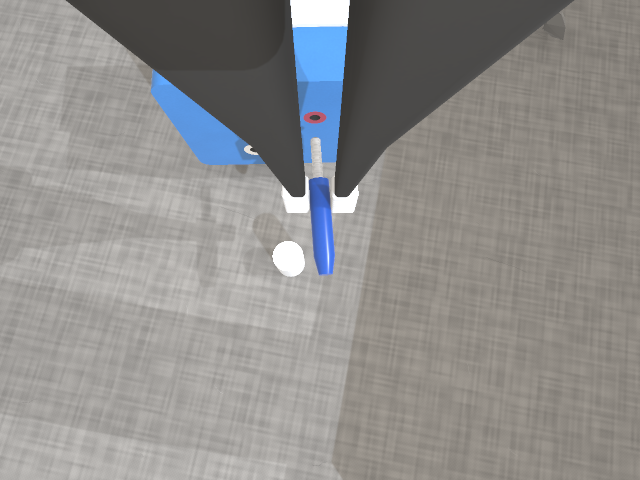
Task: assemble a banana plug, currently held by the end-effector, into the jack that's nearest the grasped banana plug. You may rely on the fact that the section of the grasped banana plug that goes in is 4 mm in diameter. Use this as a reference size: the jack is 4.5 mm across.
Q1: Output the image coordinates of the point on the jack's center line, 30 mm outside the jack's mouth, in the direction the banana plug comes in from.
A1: (316, 186)
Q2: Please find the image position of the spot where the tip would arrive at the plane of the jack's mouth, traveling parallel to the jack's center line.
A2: (314, 115)
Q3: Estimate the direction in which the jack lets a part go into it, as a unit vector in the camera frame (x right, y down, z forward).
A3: [-0.03, -0.98, 0.22]
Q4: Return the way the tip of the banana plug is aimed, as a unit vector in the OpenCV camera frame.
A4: [-0.07, -0.98, 0.20]
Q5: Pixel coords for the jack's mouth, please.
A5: (314, 117)
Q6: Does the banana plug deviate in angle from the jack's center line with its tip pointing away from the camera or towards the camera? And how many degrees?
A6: towards, 0.9°
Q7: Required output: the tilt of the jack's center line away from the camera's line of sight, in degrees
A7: 60.4°
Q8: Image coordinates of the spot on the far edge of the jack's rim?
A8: (315, 120)
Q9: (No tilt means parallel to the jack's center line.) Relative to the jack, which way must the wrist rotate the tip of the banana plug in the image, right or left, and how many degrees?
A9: Right, 2.8 degrees
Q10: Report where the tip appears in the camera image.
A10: (315, 138)
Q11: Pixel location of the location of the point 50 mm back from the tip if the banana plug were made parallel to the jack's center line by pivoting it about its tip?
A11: (318, 261)
